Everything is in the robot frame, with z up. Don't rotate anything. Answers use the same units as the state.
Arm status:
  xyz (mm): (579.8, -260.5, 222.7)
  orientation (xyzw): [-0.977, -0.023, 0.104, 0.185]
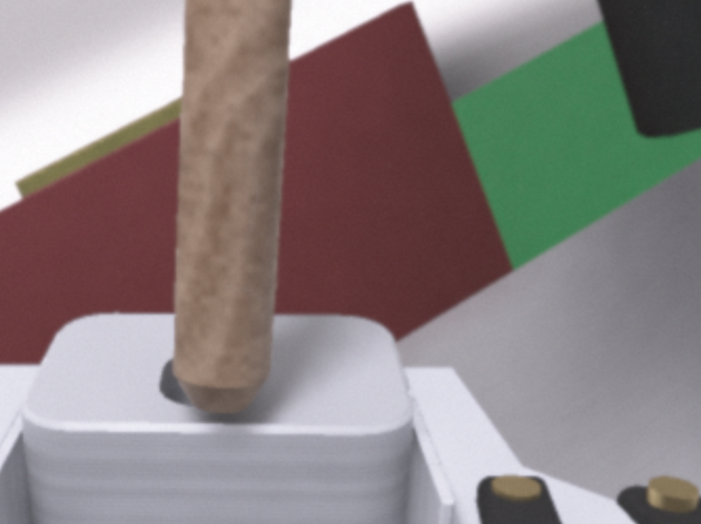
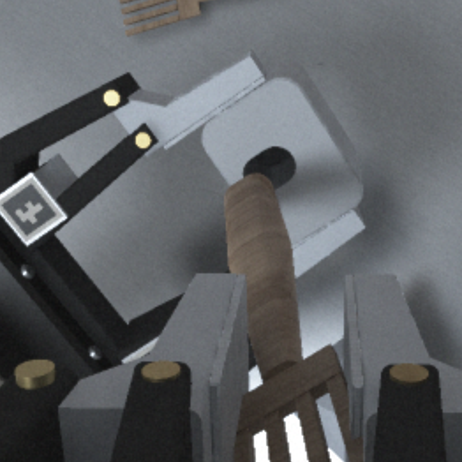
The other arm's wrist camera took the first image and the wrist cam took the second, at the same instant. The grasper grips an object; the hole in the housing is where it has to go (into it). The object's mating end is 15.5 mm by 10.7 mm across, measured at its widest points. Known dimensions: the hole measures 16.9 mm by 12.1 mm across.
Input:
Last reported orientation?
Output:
[-0.977, -0.023, 0.104, 0.185]
